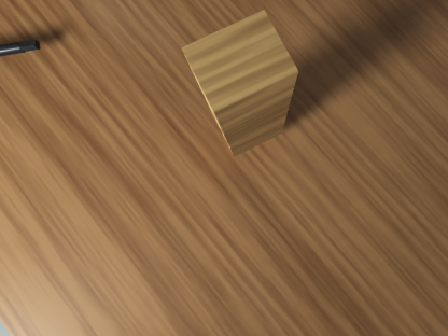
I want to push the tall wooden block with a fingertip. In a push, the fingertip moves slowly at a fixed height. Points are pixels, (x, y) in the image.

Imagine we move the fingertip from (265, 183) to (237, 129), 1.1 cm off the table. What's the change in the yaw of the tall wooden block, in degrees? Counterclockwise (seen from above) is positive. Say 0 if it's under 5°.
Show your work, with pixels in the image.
In the image, it goes mostly up.
The center of mass is at (245, 102). Projected to the push's height, it's at (247, 122).
The push's line passes left of the center of mass.
Pushing up, left of the center of mass, turns it clockwise.
Answer: -38
